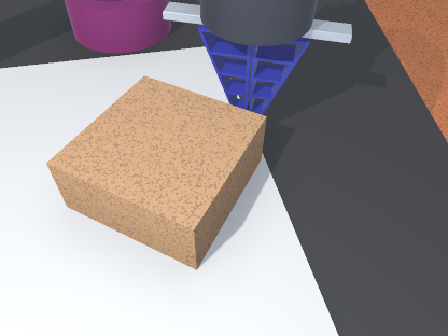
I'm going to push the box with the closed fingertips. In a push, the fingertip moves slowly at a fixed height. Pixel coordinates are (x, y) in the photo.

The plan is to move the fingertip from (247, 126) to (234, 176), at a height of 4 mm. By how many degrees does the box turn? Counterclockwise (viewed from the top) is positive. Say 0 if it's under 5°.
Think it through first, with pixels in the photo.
In the photo, it goes mostly down.
The center of mass is at (167, 161). Projected to the push's height, it's at (169, 178).
The push's line passes right of the center of mass.
Pushing down, right of the center of mass, turns it clockwise.
Answer: -21
